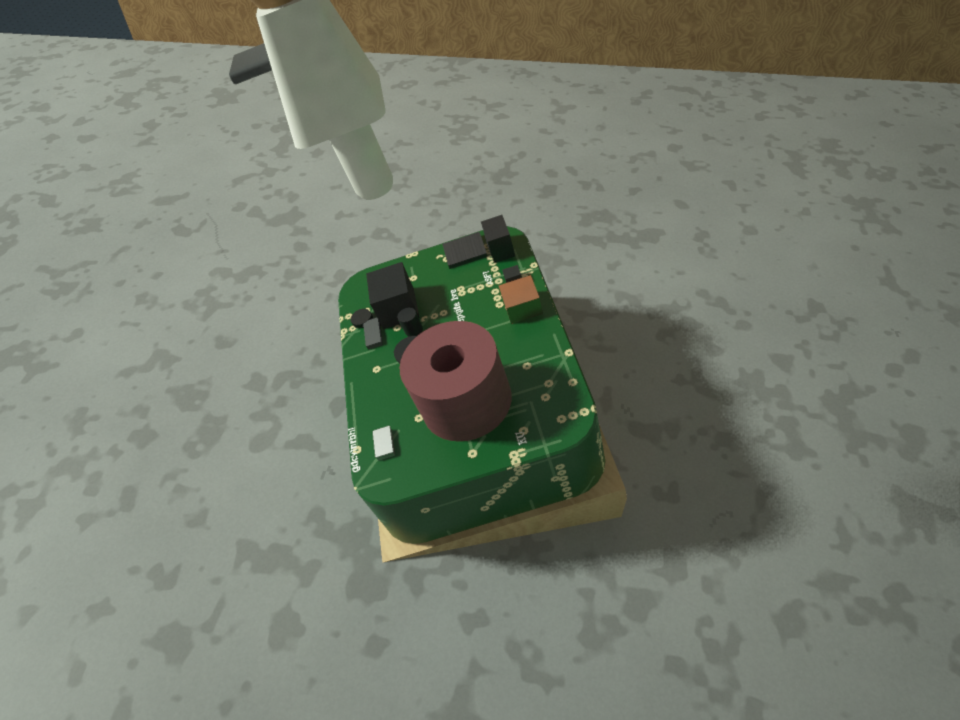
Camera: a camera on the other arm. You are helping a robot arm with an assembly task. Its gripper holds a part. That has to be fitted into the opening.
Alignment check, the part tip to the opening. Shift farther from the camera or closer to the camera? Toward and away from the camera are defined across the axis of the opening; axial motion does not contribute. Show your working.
Tip at x=376, y=189, opening at x=447, y=358
Gap along the axis ≈ 35.5 mm
Pushed straight in, it lands at x=442, y=339
Its miss has a component of 19.1 px farther from the camera
Scale that way ≈ 3.8 px/mm
Offset = 19.1 / 3.8 = 5.0 mm
=> Closer

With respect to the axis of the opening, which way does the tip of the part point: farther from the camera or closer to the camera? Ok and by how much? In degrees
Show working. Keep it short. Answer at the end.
Tip at x=376, y=189
20 mm back along its center line: x=316, y=60
If it were straight, that would be at x=321, y=62
The difference has a component of 4.1 px farther from the camera
At about 3.1 px/mm, that's 4.1 / 3.1 = 1.3 mm
Its tail end leans asin(1.3 / 20) = 4° that way, so its tip points closer to the camera
=> 4° closer

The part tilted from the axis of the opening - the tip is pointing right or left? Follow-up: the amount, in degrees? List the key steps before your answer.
Tip at x=376, y=189
20 mm back along its center line: x=316, y=60
If it were straight, that would be at x=321, y=62
The difference has a component of 3.9 px left
At about 7.73 px/mm, that's 3.9 / 7.73 = 0.5 mm
Its tail end leans asin(0.5 / 20) = 1° that way, so its tip points right
=> 1° right
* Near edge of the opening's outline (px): x=452, y=370
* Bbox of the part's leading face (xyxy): [360, 179, 392, 199]
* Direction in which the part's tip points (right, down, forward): [0.28, 0.65, 0.70]
